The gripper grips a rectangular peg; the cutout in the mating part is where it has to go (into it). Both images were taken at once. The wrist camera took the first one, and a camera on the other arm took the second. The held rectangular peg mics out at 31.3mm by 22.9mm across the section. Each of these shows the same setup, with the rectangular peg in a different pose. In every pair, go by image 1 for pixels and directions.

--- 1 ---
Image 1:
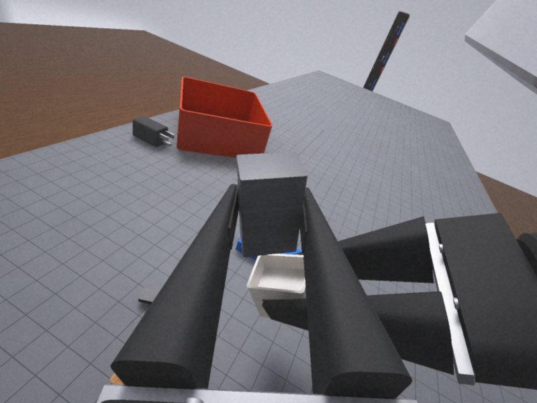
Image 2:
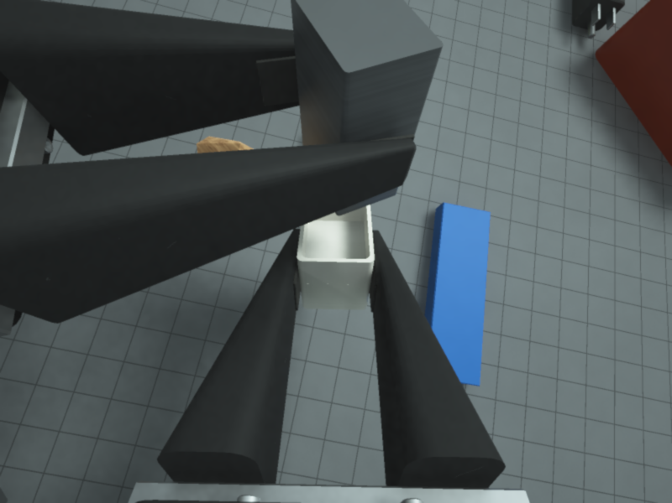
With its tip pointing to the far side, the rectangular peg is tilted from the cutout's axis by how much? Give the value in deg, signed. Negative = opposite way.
7

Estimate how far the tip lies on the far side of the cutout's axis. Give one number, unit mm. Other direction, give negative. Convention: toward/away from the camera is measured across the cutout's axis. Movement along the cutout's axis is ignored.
5

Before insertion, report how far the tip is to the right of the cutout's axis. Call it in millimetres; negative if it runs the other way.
-1

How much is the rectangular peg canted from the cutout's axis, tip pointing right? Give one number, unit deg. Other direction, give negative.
-14

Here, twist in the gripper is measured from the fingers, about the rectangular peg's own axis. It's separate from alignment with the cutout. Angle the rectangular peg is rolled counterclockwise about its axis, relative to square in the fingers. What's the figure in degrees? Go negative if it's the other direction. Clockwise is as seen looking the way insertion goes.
11
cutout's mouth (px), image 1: (279, 271)
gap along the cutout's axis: 24 mm

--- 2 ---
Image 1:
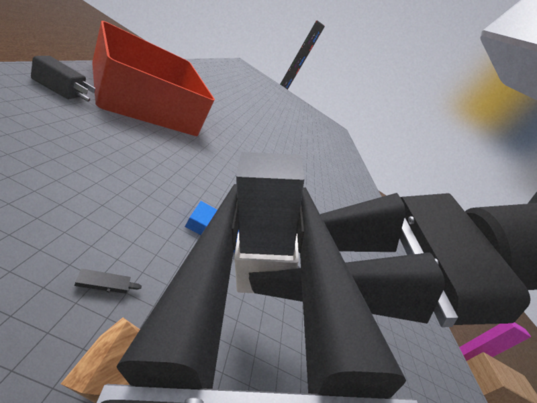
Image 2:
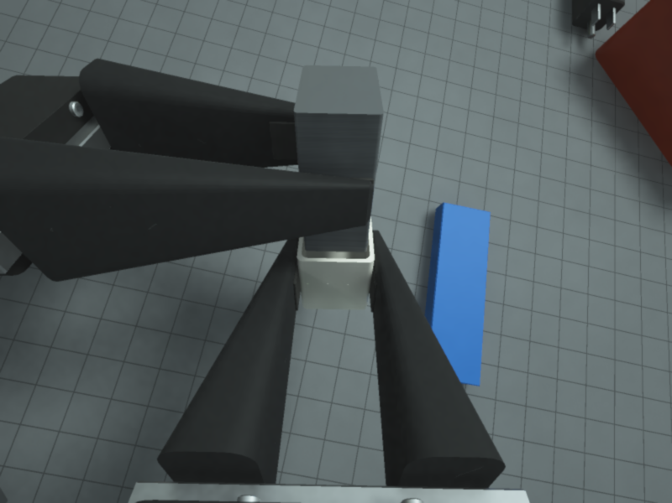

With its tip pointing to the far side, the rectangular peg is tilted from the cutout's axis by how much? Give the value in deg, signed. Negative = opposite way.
0

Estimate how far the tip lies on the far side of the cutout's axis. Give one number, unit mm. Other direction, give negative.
0

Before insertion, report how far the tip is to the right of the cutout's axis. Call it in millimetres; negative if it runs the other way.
0

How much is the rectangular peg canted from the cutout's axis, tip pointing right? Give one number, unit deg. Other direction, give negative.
0

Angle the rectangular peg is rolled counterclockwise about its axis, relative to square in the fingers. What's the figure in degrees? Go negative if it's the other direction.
0
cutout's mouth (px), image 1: (267, 242)
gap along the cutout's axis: 2 mm

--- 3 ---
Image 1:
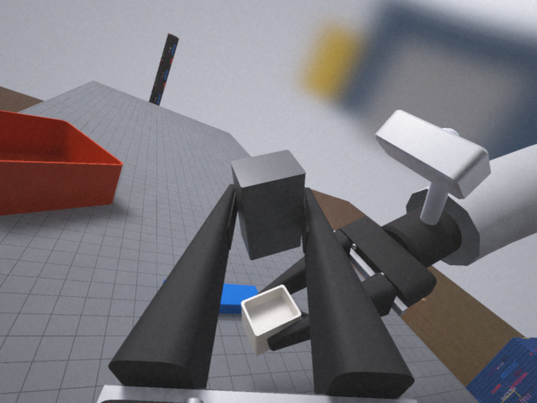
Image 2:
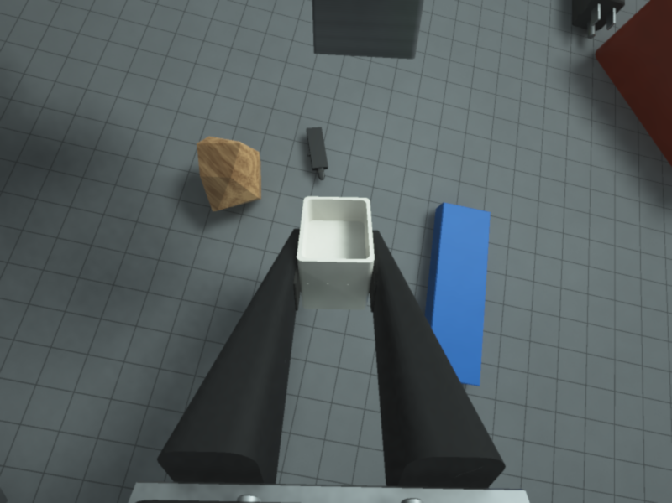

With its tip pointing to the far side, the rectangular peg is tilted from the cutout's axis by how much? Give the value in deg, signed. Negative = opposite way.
2

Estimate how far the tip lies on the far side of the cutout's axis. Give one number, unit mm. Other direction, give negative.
7

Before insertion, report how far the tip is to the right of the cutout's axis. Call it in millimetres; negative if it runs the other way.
-3

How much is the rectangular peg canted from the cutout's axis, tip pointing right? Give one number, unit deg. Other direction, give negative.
4

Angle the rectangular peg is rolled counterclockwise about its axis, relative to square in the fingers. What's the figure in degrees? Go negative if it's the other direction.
20
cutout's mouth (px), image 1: (270, 308)
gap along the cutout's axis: 67 mm

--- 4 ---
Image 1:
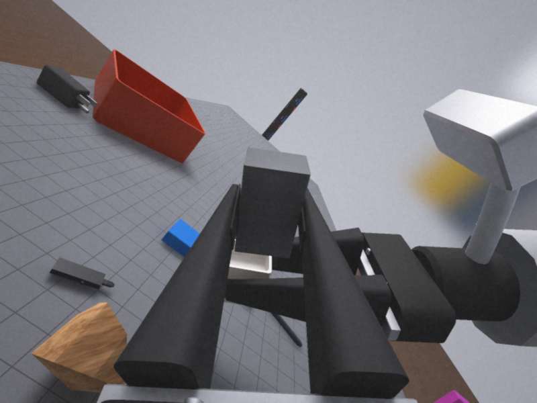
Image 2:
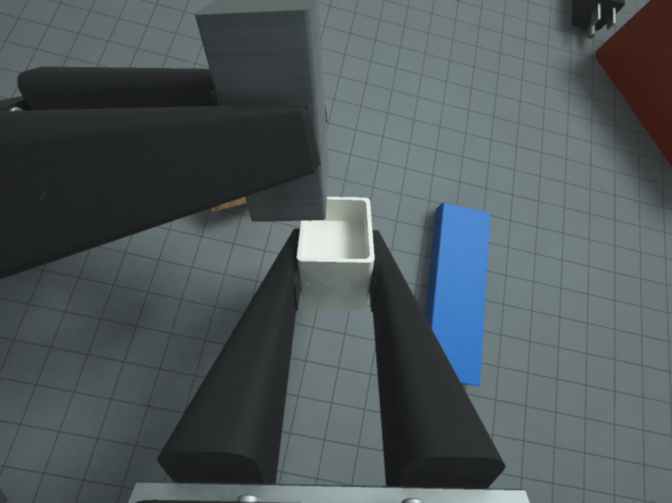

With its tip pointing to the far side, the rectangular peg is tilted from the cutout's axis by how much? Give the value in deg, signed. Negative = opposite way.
4

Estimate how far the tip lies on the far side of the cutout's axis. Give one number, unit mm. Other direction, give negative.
-14

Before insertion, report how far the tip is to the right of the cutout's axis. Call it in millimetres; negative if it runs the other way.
9

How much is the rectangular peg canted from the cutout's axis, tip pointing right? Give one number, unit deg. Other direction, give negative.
4

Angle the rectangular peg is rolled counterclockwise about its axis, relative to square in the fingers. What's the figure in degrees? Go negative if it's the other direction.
0
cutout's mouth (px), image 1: (244, 253)
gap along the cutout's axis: 24 mm
